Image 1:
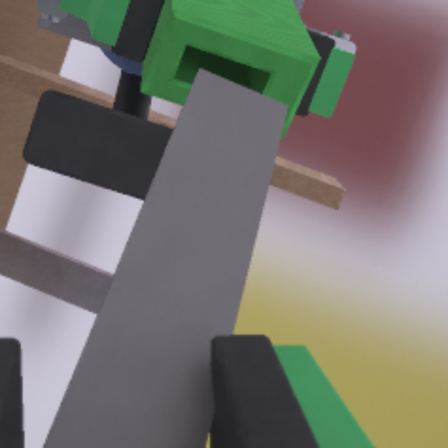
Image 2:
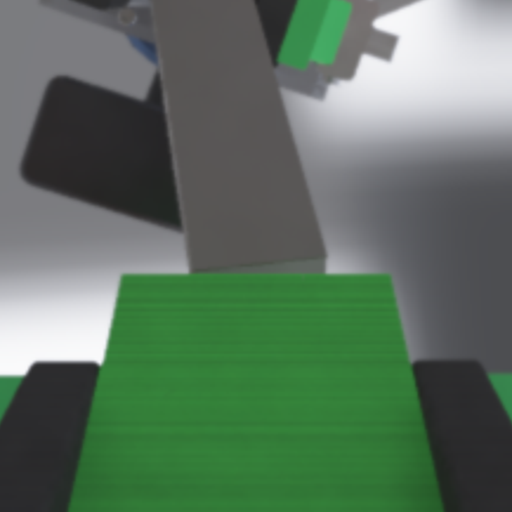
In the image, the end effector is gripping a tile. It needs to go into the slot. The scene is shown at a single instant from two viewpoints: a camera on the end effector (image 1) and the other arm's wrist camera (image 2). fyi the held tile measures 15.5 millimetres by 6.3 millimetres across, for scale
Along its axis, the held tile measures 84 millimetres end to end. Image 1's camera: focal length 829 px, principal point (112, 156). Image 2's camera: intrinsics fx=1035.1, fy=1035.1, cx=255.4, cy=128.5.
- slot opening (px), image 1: (222, 77)
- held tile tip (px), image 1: (236, 100)
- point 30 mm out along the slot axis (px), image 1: (234, 151)
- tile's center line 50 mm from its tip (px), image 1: (161, 331)
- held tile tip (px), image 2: (260, 282)
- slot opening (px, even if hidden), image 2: (244, 331)
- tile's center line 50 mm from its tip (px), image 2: (207, 36)
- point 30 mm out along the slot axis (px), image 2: (246, 199)
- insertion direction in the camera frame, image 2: [0.00, 0.40, -0.92]
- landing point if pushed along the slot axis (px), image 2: (260, 334)
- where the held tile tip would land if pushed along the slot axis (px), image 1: (232, 78)
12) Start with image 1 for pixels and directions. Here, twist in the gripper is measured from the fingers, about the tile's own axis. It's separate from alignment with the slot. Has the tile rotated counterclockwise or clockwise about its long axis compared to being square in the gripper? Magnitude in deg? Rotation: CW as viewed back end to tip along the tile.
clockwise, 16.9°
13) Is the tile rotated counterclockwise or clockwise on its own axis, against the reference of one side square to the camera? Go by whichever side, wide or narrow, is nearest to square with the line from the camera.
clockwise
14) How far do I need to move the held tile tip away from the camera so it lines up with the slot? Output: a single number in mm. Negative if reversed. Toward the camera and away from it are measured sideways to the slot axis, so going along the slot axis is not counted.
-0.5
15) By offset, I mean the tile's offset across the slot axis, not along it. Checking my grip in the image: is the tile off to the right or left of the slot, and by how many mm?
Right, 1.7 mm
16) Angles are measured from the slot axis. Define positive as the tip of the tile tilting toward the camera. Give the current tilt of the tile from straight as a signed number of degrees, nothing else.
9.3
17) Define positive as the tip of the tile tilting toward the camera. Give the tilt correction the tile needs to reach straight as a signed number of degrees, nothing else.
-9.3
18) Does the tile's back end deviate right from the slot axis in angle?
no
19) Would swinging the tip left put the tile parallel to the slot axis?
yes
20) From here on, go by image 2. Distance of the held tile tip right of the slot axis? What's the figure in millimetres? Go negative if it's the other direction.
1.7
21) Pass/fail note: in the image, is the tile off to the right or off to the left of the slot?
Off to the right
